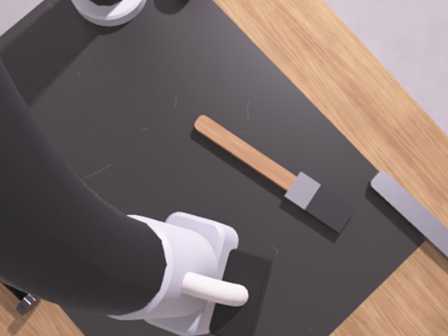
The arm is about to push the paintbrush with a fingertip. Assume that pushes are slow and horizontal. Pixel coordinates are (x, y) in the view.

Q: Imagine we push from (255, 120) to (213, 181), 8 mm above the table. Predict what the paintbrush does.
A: It slides, and turns counterclockwise by about 30° (seen from above).

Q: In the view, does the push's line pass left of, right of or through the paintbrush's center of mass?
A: Left of it

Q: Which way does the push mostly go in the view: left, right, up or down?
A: down
